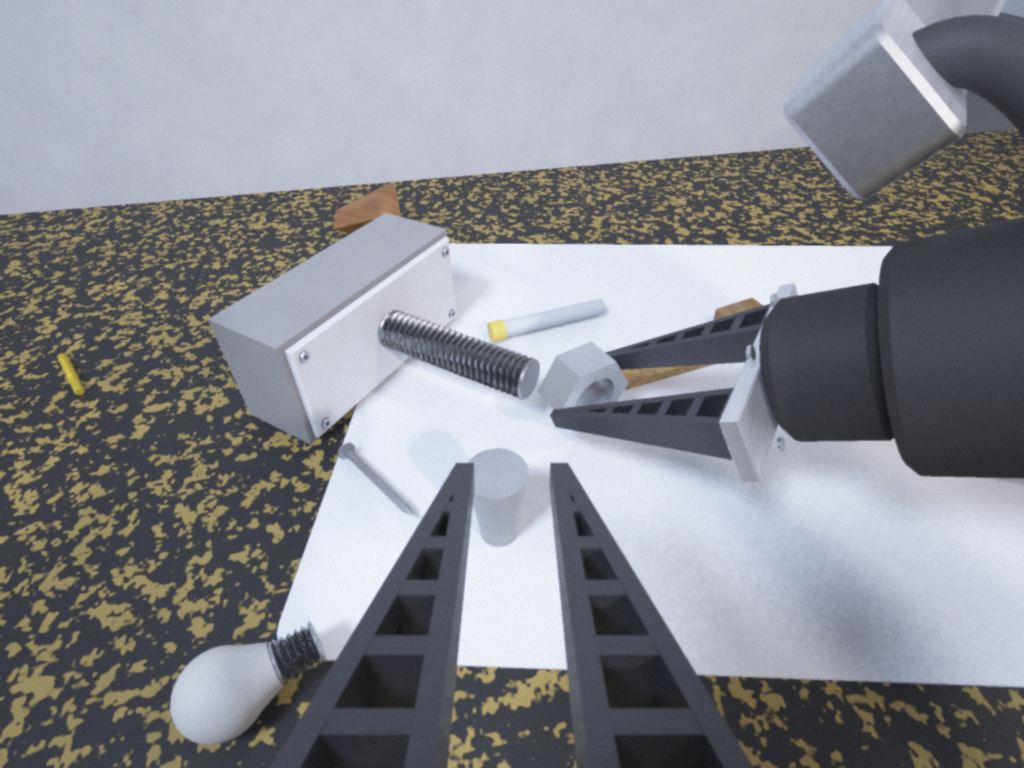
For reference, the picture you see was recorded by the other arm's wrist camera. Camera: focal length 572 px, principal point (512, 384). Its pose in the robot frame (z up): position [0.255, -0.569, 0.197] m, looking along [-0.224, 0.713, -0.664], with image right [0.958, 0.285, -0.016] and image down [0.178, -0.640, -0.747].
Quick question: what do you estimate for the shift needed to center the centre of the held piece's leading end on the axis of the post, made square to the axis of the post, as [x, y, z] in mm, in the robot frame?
[-2.6, -10.7, -0.3]

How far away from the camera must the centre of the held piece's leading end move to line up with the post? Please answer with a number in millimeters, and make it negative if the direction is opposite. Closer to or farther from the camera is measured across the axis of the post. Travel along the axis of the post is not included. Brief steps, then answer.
Leading end at (571, 375), post at (530, 379)
Gap along the axis ≈ 14.9 mm
Pushed straight on, it lands at (542, 365)
Its miss has a component of 6.1 px away from the camera
Scale that way ≈ 0.79 px/mm
Offset = 6.1 / 0.79 = 7.7 mm
=> -7.7

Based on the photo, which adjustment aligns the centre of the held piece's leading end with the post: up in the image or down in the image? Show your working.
Leading end at (571, 375), post at (530, 379)
Gap along the axis ≈ 14.9 mm
Pushed straight on, it lands at (542, 365)
Its miss has a component of 17.5 px up in the image
Scale that way ≈ 2.22 px/mm
Offset = 17.5 / 2.22 = 7.9 mm
=> down

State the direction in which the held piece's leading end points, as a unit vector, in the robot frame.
[-0.74, 0.67, 0.00]

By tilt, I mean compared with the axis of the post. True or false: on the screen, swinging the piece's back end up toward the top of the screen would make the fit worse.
False

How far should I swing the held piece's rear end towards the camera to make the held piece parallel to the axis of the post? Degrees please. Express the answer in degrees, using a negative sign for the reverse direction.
-21

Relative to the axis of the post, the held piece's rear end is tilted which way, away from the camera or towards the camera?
towards

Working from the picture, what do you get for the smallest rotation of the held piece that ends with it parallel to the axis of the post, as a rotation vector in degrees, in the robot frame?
[0, 0, 28]
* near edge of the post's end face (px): (523, 377)
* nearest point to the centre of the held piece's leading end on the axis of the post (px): (560, 391)
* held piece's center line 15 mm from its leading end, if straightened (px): (602, 387)
